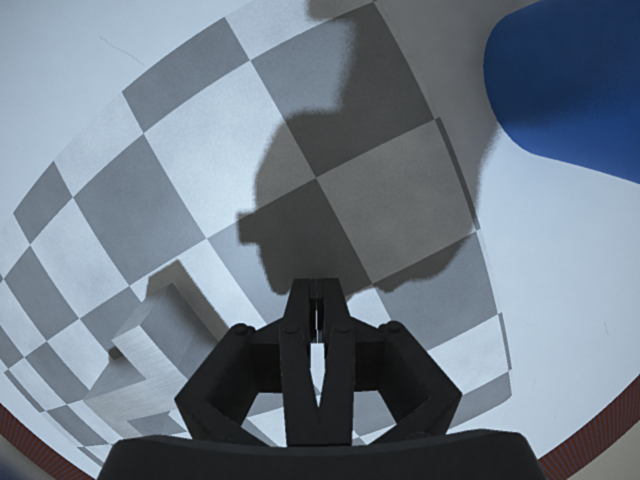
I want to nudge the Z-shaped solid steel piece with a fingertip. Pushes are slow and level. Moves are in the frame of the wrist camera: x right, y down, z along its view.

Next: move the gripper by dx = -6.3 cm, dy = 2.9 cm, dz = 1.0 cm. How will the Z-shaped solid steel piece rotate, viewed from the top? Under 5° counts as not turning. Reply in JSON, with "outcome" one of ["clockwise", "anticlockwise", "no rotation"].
{"outcome": "no rotation"}
